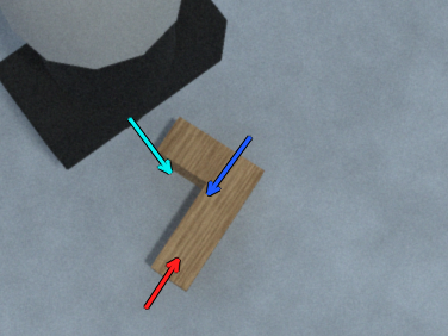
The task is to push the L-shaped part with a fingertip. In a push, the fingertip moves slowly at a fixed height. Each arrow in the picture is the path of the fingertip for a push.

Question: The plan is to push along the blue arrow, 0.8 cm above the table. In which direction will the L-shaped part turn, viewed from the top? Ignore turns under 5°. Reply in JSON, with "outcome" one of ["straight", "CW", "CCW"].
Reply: {"outcome": "straight"}
